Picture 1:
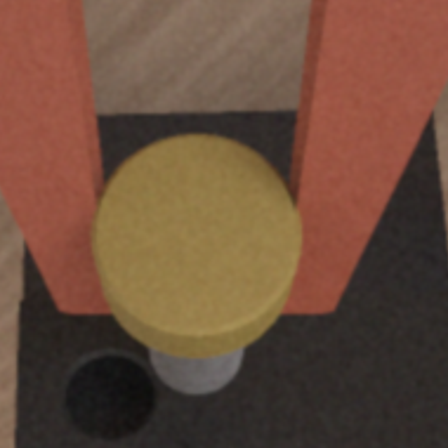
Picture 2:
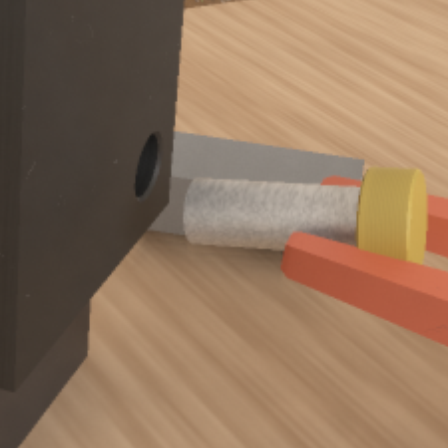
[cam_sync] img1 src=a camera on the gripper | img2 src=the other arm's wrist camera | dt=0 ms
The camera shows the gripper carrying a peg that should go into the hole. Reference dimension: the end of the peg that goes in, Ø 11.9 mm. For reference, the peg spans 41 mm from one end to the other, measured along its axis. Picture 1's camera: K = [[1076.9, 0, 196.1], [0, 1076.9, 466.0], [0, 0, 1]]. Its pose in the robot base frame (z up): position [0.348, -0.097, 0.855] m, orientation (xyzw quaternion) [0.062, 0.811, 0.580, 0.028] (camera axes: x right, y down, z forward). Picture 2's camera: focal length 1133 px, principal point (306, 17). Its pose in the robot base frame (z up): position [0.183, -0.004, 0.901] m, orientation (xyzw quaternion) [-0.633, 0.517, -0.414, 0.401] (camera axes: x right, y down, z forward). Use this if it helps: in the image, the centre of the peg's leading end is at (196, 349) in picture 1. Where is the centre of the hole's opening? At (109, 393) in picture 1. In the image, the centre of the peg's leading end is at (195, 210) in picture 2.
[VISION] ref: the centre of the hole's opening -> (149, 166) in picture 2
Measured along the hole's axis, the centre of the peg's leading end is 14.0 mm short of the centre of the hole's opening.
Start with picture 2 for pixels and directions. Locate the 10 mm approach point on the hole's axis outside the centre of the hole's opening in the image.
(197, 177)

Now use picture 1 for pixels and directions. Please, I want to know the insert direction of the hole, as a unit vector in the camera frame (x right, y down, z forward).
[0.00, 0.32, 0.95]

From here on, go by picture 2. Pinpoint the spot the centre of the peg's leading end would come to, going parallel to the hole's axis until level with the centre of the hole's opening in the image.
(124, 193)

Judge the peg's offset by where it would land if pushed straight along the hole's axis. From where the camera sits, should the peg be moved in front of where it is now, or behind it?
behind

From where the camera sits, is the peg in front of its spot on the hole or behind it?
in front

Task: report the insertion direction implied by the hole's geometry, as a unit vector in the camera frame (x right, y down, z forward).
[-0.96, -0.19, 0.21]

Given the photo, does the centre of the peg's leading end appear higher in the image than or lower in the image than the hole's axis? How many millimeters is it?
6.1 mm lower

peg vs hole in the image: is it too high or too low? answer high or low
low

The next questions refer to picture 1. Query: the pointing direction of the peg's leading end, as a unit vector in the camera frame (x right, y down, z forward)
[0.00, 0.15, 0.99]

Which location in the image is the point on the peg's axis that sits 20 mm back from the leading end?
(196, 302)

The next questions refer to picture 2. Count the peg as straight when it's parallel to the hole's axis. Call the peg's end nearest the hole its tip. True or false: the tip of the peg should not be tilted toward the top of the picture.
False

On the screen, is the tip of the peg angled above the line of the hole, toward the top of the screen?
No

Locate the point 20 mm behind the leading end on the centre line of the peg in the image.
(300, 217)

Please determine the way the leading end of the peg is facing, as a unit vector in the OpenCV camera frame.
[-0.97, -0.02, 0.26]

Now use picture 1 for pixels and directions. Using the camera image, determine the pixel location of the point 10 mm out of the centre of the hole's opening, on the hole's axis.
(104, 364)

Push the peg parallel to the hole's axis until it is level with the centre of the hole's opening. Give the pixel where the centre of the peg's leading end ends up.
(196, 391)

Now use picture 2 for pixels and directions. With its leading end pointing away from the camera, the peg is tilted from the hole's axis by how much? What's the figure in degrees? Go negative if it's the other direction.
+5.0

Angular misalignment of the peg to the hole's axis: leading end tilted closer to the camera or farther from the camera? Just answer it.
farther

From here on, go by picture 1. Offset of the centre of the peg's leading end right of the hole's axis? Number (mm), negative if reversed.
+12.1

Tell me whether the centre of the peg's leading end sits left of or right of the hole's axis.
right
